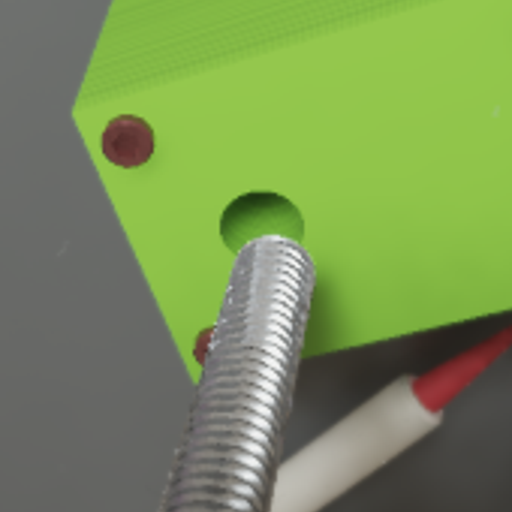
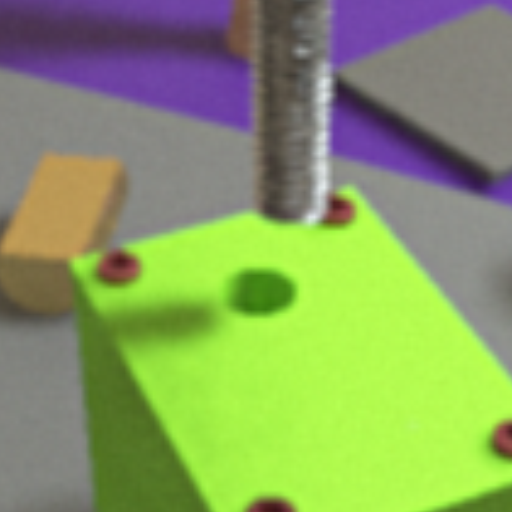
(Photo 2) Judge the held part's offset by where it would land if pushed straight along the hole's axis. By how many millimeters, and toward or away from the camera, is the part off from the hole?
1.7 mm toward the camera.
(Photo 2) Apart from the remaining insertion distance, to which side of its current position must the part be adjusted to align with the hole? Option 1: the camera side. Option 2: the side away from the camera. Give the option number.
2
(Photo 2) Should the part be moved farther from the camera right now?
Yes
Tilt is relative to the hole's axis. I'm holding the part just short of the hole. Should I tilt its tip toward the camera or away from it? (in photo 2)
Away from the camera.
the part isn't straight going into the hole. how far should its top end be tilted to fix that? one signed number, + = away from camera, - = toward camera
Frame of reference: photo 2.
-6°
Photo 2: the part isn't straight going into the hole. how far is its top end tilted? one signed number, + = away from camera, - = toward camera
+6°
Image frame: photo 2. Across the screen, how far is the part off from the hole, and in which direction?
4.0 mm to the right
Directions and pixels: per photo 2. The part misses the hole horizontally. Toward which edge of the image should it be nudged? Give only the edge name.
left
